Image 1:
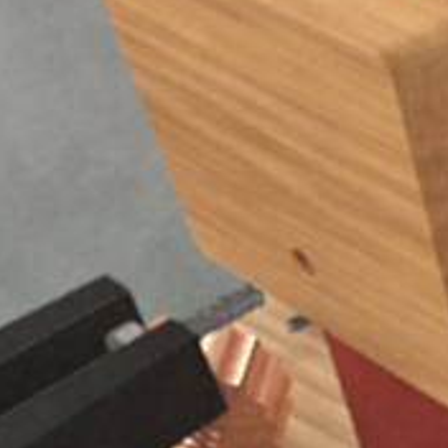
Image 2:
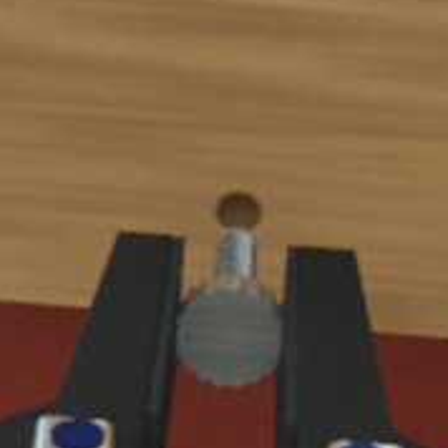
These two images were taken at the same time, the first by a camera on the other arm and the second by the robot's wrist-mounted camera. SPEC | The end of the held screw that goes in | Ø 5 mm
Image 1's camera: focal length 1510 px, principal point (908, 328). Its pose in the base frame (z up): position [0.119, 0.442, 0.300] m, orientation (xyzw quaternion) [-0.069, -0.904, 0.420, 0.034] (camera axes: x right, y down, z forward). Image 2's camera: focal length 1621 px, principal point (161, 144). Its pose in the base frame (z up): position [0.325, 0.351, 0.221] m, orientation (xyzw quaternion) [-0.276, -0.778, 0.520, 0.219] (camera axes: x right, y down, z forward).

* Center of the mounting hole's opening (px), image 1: (303, 265)
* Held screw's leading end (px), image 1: (256, 291)
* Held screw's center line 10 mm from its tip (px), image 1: (204, 321)
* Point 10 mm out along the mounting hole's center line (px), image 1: (253, 293)
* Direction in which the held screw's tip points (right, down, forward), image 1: [0.60, -0.52, 0.61]
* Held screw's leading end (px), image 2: (237, 245)
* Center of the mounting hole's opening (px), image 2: (238, 215)
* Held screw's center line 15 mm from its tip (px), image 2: (232, 302)
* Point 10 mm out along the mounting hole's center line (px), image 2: (235, 248)
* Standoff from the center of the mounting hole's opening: 9.5 mm
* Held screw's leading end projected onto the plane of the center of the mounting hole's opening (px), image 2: (239, 214)
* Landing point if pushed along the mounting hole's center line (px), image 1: (303, 264)
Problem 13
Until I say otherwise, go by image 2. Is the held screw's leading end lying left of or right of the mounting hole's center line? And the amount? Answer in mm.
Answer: 0.1 mm right
